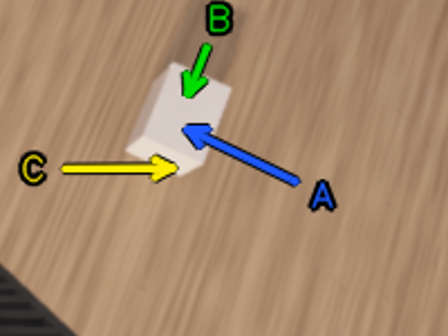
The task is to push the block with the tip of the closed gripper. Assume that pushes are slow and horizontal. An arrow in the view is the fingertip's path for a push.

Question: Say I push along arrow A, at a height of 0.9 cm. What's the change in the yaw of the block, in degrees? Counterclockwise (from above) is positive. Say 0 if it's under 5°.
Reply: 0

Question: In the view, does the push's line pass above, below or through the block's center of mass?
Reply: Through it

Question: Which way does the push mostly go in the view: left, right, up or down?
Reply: left

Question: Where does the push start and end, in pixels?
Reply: From (295, 181) to (187, 129)
